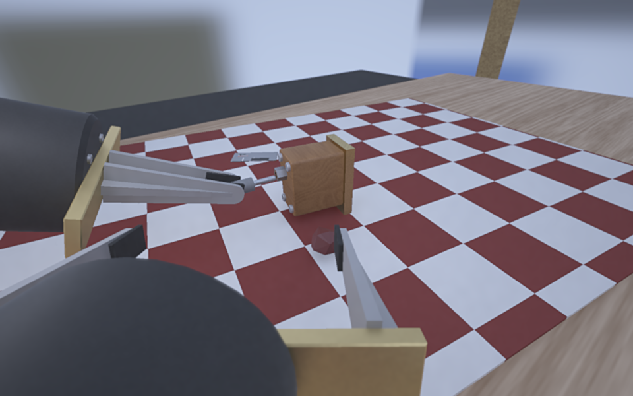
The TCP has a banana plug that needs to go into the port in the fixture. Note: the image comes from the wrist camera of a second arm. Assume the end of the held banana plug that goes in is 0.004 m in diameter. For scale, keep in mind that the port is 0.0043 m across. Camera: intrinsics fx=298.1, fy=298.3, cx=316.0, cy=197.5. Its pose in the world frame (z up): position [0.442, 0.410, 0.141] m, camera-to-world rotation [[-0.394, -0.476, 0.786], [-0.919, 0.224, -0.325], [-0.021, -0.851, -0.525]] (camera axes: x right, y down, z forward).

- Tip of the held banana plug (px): (275, 177)
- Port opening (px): (275, 174)
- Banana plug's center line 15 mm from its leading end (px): (256, 182)
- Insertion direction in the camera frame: [0.92, -0.22, 0.33]
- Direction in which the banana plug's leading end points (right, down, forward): [0.87, -0.28, 0.41]
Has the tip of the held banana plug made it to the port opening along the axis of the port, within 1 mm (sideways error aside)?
Yes
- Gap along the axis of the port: 1 mm
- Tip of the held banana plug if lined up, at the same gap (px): (275, 174)
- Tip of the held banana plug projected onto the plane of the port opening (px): (276, 177)
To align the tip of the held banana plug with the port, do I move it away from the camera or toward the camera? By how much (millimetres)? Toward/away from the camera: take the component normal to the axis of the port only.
Unclear from this view: somewhere between 9 mm toward and 6 mm away. I'd look again from closer, or from another side.
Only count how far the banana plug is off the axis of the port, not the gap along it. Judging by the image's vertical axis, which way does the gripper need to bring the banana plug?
Up
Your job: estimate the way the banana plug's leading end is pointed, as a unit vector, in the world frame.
[0.11, -0.99, 0.00]
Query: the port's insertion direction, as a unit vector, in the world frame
[0.00, -1.00, 0.00]
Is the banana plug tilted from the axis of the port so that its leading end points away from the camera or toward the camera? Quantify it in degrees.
Unclear from this view: probably between 25.0° toward and 11.0° away. I'd look again from closer, or from another side.
